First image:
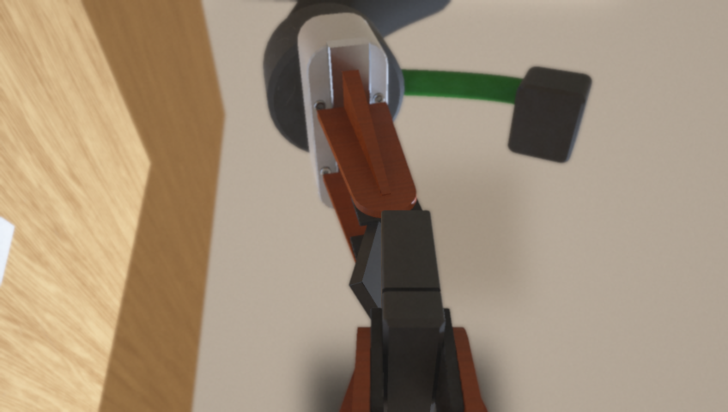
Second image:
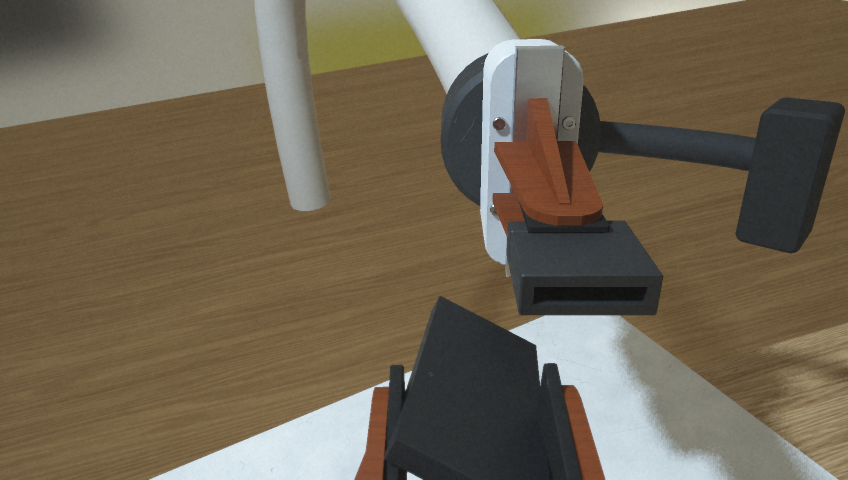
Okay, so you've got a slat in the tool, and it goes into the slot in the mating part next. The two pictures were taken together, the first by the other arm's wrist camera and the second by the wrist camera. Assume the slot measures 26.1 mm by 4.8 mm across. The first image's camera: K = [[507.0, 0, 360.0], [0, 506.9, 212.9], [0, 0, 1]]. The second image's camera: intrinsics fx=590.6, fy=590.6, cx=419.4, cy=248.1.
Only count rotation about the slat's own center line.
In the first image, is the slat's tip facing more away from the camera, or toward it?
Toward
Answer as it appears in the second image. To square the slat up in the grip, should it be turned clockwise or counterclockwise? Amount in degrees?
Counterclockwise, 27 degrees
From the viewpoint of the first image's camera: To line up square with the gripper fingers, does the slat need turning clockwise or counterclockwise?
Clockwise
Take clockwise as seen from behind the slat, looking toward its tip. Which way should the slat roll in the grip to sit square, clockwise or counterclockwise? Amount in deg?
Counterclockwise, 27 degrees
